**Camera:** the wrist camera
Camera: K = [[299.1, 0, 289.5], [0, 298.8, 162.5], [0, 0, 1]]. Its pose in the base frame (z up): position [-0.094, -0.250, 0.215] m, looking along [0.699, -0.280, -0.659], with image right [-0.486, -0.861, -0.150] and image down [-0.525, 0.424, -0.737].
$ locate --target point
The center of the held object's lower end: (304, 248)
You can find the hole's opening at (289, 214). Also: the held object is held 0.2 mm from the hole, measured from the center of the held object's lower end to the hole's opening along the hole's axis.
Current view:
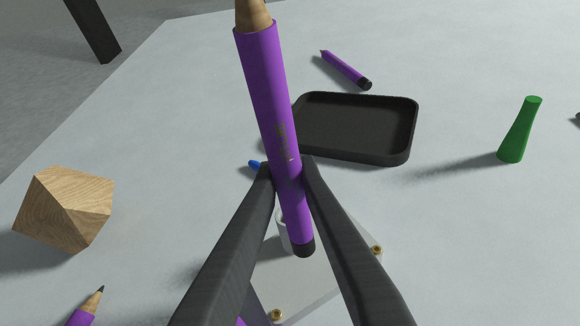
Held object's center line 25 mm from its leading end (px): (298, 222)
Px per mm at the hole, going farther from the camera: 1.2
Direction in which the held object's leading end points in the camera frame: [0.15, 0.74, 0.66]
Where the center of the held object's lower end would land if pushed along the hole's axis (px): (304, 248)
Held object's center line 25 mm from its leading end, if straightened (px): (298, 222)
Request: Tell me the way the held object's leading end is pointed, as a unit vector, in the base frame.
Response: [0.00, -0.01, -1.00]
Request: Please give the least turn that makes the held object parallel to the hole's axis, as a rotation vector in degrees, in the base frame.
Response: [0, 0, 0]
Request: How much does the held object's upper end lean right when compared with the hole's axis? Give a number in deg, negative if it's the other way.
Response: 0
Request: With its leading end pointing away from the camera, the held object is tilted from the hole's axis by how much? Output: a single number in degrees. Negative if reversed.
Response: 0
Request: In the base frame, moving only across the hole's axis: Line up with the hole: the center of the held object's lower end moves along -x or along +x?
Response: +x
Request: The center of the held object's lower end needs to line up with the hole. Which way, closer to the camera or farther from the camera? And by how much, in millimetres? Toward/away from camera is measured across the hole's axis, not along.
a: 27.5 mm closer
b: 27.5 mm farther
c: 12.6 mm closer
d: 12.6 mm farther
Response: b
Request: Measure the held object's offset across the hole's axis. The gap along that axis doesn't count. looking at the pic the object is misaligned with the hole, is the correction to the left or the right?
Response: to the left
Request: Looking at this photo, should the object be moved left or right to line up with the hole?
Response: It should be moved left.
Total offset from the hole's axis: 27.9 mm
